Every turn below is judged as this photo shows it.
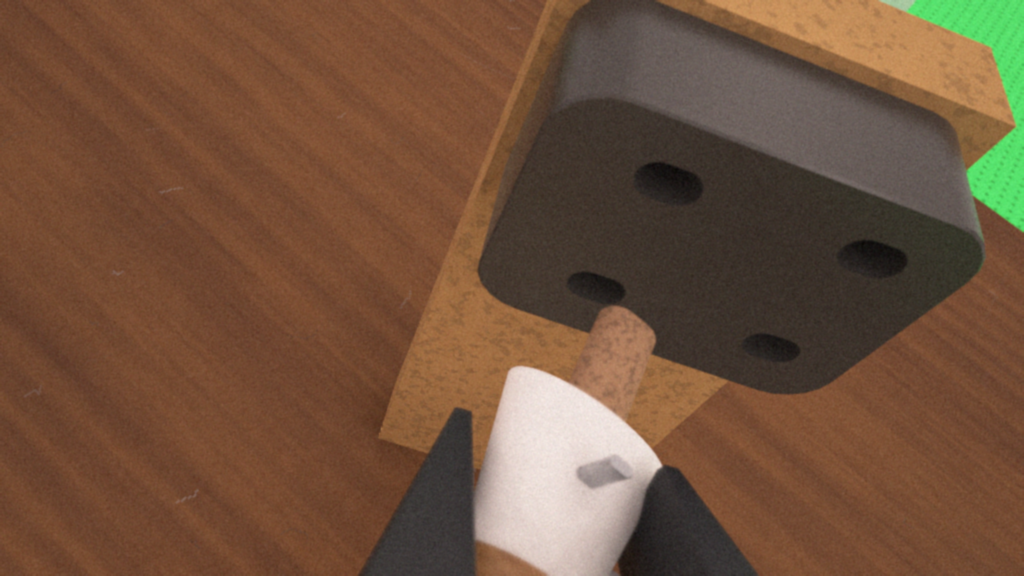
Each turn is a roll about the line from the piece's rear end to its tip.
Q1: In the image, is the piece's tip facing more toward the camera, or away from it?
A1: away

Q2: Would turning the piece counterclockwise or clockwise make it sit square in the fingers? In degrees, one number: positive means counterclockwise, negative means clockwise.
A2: 14
